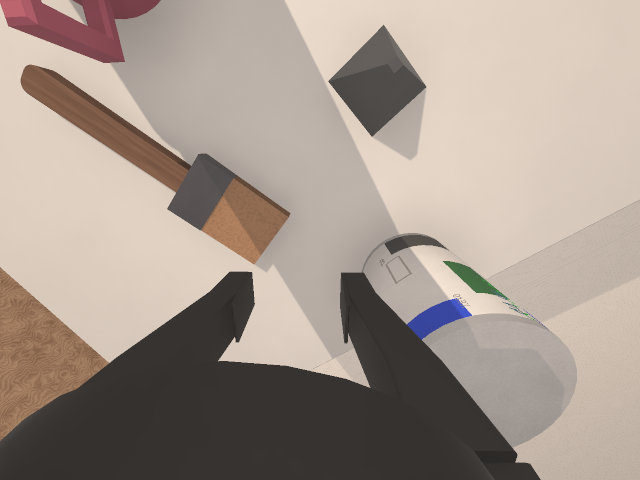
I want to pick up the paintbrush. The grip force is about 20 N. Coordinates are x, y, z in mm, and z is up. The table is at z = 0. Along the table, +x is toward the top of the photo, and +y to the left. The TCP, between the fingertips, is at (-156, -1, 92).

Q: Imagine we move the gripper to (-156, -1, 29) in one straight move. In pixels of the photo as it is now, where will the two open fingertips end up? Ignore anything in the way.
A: (275, 241) and (333, 241)

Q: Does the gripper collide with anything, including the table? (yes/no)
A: no

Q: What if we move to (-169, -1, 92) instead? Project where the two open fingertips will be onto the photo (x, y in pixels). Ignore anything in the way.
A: (255, 313) and (339, 314)

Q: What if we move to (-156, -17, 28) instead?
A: (300, 240) and (358, 241)

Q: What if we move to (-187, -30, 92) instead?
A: (319, 345) and (399, 345)
